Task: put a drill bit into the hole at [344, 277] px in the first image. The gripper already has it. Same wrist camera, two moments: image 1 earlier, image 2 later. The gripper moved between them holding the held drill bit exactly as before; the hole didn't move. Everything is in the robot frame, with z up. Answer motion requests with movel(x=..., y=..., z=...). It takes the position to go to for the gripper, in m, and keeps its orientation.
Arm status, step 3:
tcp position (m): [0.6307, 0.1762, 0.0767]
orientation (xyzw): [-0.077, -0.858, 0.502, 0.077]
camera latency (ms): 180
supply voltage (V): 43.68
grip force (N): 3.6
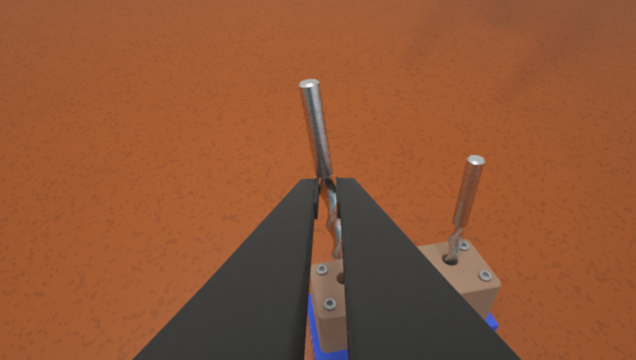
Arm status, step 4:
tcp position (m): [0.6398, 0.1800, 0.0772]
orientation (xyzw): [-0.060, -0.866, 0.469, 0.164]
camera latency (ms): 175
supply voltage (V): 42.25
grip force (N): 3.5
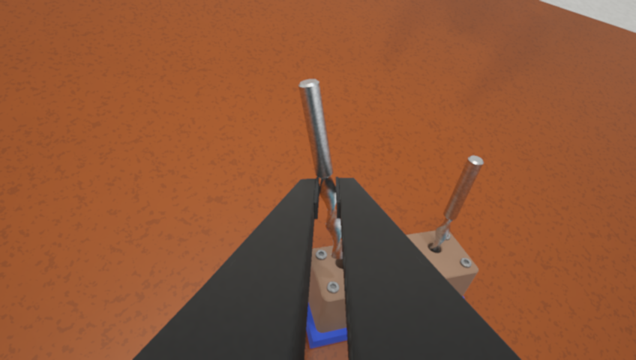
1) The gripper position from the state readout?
[0.6398, 0.1800, 0.0772]

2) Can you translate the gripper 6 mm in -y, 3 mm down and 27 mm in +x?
movel(x=0.6668, y=0.1740, z=0.0742)
